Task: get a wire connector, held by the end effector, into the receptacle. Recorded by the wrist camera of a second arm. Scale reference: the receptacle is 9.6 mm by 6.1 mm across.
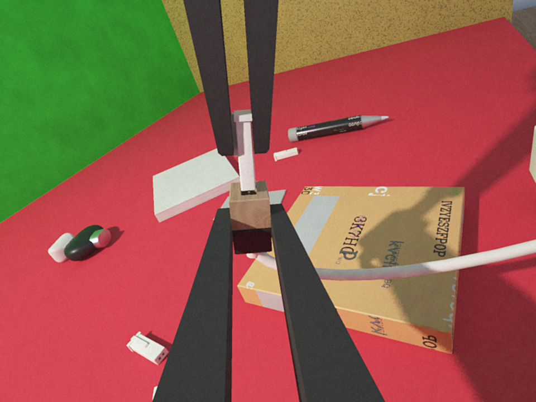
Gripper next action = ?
It's lined up and straight, so guide it straight in.
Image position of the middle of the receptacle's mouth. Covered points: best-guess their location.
[248, 189]
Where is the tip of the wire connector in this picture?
[248, 186]
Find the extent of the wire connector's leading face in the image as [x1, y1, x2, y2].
[241, 181, 256, 191]
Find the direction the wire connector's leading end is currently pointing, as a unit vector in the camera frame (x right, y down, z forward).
[0.05, 0.90, 0.43]
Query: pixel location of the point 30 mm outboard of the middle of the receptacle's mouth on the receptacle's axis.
[242, 110]
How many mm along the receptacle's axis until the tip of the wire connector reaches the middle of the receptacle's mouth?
1.5 mm
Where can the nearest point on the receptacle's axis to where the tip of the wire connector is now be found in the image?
[248, 186]
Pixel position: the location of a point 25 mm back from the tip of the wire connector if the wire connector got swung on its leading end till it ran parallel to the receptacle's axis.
[243, 121]
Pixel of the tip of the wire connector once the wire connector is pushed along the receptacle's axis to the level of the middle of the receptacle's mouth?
[248, 189]
